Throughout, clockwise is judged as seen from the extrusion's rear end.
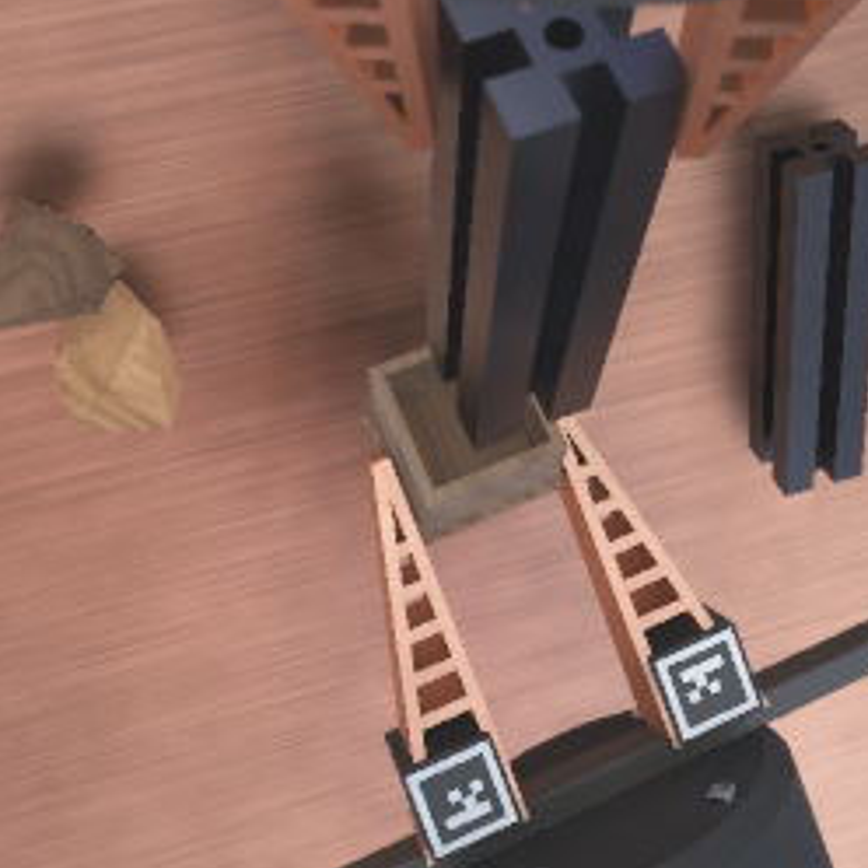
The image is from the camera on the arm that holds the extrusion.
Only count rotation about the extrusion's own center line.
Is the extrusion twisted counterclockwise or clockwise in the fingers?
counterclockwise
